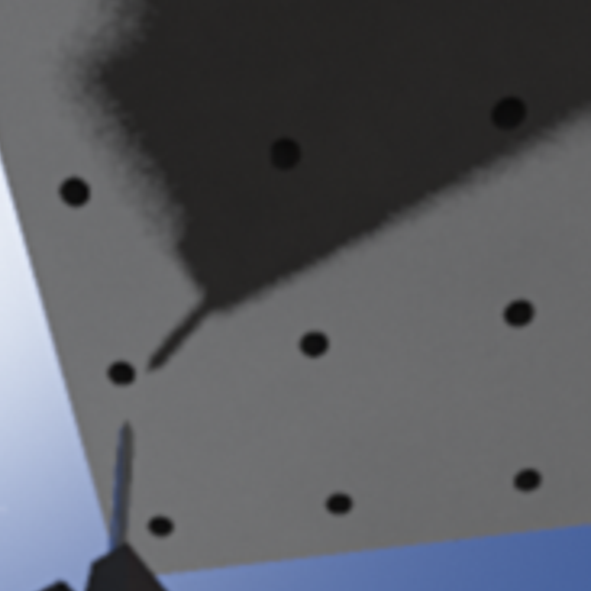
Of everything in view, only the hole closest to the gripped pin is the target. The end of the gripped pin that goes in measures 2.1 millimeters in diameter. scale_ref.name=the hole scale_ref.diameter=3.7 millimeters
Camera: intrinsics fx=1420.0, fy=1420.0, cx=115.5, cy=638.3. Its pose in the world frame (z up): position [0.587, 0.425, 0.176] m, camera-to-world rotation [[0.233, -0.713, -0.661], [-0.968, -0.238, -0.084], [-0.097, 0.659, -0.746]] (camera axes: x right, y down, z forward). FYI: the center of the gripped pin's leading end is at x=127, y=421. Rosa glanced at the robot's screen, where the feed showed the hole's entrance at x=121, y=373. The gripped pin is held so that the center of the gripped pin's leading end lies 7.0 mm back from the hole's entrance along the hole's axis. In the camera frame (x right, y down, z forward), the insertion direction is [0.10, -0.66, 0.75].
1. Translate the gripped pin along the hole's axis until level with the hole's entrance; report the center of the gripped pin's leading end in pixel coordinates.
x=132, y=391
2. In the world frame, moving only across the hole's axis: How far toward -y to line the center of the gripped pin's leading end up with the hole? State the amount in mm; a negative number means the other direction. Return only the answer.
-1.9
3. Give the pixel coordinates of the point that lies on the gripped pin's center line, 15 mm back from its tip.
x=121, y=491
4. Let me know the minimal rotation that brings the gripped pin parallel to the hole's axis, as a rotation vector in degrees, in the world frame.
[-3, -1, 0]
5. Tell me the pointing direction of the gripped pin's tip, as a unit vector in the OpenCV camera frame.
[0.05, -0.65, 0.76]
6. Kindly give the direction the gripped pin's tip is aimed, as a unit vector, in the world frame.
[-0.02, 0.05, -1.00]
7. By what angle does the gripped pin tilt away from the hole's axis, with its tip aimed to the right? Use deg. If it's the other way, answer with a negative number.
-3
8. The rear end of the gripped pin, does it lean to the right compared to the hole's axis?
Yes
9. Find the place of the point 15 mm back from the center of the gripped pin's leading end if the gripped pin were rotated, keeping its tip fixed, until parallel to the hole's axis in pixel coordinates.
x=115, y=492
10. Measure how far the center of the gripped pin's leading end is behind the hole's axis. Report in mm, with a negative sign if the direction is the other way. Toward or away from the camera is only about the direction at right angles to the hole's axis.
2.2
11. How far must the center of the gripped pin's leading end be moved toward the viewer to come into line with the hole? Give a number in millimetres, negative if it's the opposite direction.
2.2
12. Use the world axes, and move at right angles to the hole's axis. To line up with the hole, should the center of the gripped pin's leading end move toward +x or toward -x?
+x
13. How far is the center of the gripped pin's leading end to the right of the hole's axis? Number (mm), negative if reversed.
1.7
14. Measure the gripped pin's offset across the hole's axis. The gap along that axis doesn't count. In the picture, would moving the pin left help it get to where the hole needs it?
Yes
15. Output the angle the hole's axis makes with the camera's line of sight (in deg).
31
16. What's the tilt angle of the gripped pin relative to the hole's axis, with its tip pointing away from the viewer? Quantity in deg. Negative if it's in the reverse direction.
1
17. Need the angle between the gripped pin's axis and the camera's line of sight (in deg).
32
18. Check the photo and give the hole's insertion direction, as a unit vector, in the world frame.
[0.00, 0.00, -1.00]
